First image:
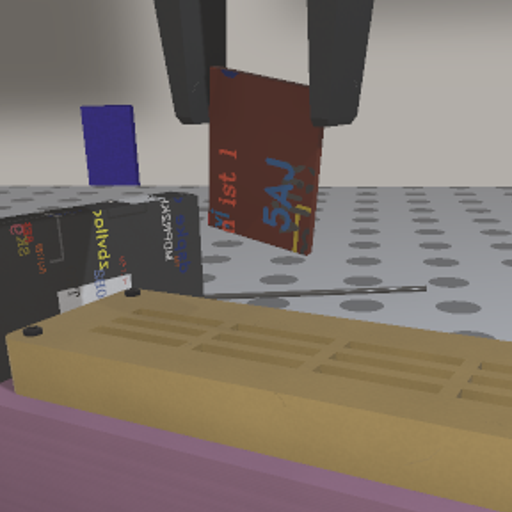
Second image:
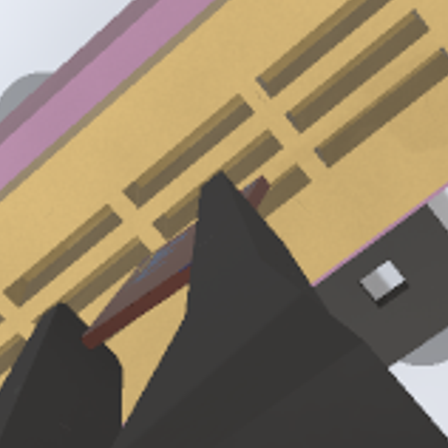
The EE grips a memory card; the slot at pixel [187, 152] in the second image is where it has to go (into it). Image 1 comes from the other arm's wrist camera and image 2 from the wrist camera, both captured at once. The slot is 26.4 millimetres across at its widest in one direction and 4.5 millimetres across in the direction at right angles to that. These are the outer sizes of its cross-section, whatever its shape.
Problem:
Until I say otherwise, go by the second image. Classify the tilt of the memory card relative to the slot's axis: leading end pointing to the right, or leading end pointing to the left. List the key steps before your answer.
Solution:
Leading end at [205, 223]
30 mm back along its center line: [154, 294]
If it were straight, that would be at [208, 298]
The difference has a component of 54.1 px to the left
At about 7.68 px/mm, that's 54.1 / 7.68 = 7.0 mm
Its rear end leans asin(7.0 / 30) = 13° that way, so its leading end points to the right
Answer: right
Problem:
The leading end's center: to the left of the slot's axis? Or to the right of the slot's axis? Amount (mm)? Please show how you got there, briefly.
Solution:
Leading end at [205, 223], slot at [187, 152]
Gap along the axis ≈ 24.2 mm
Pushed straight in, it lands at [203, 178]
Its miss has a component of 15.7 px to the right
Scale that way ≈ 5.75 px/mm
Offset = 15.7 / 5.75 = 2.7 mm
Answer: 2.7 mm right
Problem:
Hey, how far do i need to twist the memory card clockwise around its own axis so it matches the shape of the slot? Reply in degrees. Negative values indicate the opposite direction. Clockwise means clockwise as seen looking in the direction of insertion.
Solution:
-1
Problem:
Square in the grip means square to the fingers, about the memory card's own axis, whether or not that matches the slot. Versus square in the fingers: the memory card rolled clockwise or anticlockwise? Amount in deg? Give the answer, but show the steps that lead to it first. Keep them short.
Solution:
Across its leading end, its midline runs from [201, 217] to [209, 228]
Square in the fingers, that would run from [200, 218] to [209, 228]
So it's rolled about 2° clockwise
Answer: 2 degrees clockwise
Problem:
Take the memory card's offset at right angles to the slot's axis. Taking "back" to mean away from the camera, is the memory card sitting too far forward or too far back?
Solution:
too far back
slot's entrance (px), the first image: [246, 355]
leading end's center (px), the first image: [258, 239]
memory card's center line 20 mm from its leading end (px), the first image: [263, 143]
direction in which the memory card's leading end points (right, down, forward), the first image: [-0.07, 0.81, 0.58]
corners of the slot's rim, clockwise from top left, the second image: [121, 191], [238, 92], [255, 112], [138, 209]
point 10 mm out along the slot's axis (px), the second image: [187, 168]
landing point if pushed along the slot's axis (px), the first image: [261, 348]
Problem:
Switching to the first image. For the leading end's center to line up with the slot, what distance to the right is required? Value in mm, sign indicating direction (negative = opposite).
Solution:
-3.4
